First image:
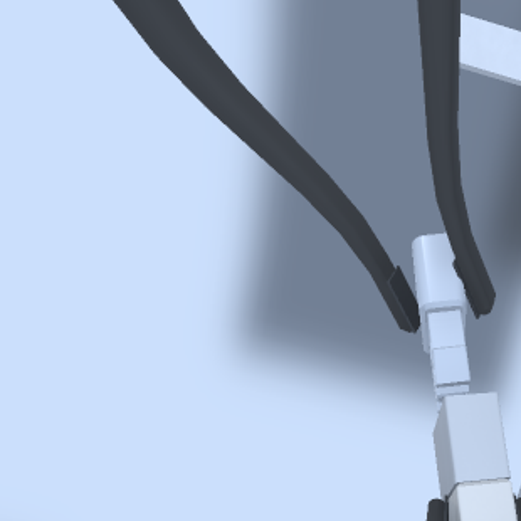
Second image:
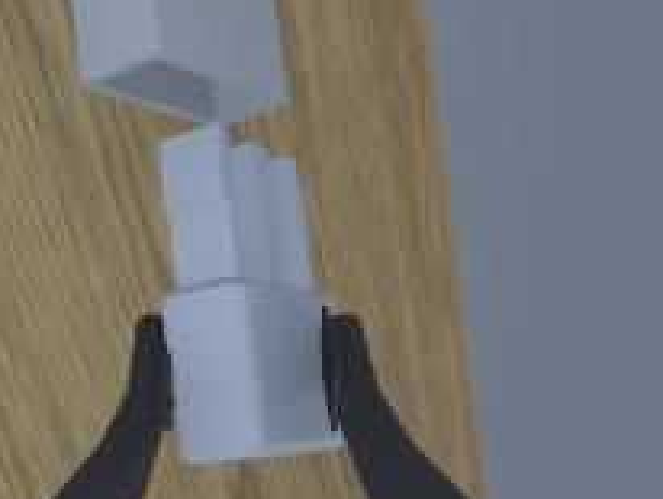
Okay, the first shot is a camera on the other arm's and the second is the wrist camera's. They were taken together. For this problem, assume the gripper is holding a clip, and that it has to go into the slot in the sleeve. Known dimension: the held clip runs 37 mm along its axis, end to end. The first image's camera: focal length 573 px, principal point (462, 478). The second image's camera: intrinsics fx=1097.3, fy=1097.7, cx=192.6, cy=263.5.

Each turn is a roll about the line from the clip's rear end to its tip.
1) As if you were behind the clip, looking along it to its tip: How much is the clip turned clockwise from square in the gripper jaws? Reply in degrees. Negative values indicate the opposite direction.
-29.2

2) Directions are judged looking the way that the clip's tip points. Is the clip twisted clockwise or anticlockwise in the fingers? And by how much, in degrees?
29.2° anticlockwise

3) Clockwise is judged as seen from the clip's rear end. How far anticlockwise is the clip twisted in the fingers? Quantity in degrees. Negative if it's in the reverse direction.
29.2

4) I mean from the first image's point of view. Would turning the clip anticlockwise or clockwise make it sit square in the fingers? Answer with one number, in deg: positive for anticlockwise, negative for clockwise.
29.2
